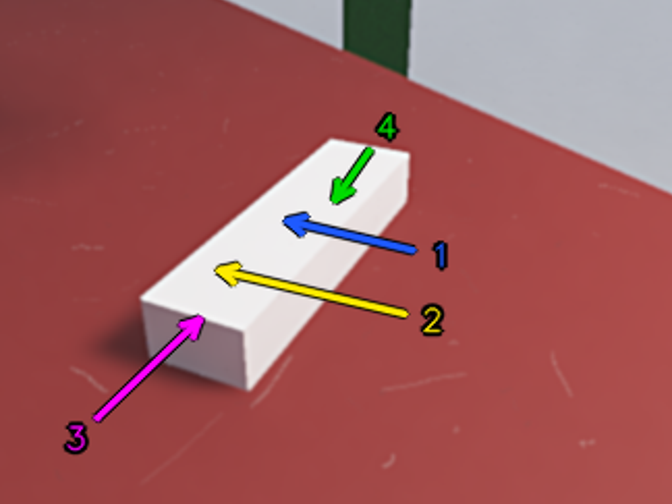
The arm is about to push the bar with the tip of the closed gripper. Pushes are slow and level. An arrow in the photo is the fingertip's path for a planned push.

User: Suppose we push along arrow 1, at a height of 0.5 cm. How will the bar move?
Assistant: It slides, and turns counterclockwise by about 35° (seen from above).

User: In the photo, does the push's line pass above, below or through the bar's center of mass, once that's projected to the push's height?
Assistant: Above it

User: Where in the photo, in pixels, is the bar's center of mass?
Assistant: [298, 240]

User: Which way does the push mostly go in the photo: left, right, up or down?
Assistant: left

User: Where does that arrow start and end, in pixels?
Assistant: From [412, 250] to [287, 221]
